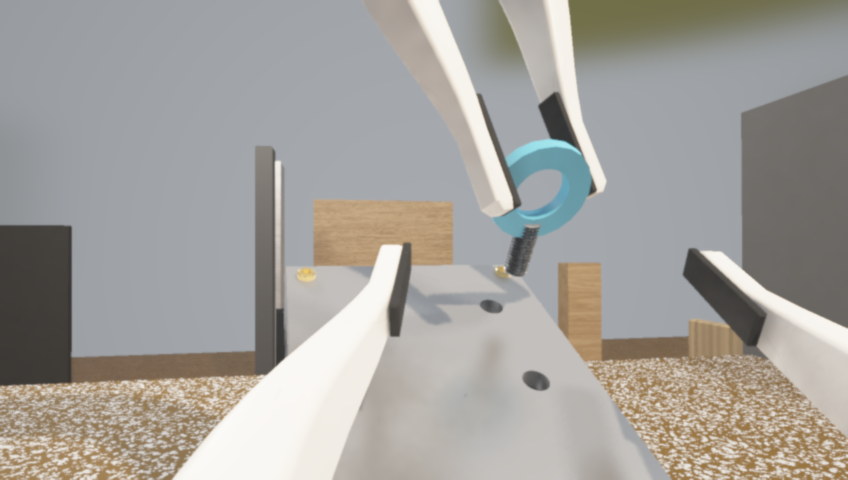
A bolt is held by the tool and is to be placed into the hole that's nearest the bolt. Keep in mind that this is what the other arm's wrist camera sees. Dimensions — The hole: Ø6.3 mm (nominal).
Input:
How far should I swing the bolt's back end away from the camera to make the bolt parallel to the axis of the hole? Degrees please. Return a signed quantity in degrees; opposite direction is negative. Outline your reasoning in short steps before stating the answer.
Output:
If it were straight, the bolt would be seen about 61° from end-on
It's seen about 53° from end-on
Its back end leans 61 - 53 = 8° nearer to the camera, so its leading end points further from the camera
Final answer: 8

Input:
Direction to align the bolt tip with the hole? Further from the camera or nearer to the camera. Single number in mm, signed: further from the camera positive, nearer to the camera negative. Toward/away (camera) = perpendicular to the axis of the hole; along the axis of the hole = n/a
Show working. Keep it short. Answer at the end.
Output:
Leading end at (515, 270), hole at (491, 306)
Gap along the axis ≈ 11.7 mm
Pushed straight in, it lands at (505, 307)
Its miss has a component of 2.7 px further from the camera
Scale that way ≈ 2.04 px/mm
Offset = 2.7 / 2.04 = 1.3 mm
Final answer: -1.3

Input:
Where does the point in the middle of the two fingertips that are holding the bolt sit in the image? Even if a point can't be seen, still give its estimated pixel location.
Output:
(550, 203)

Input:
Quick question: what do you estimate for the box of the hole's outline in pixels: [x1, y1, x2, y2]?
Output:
[479, 299, 503, 313]

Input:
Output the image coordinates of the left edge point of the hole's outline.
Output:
(479, 303)

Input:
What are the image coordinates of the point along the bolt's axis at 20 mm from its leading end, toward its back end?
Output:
(534, 205)

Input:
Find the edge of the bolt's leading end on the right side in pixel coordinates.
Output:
(526, 273)

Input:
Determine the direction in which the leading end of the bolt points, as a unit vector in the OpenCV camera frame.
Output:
[-0.12, 0.78, 0.61]

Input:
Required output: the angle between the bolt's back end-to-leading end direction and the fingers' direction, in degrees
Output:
53
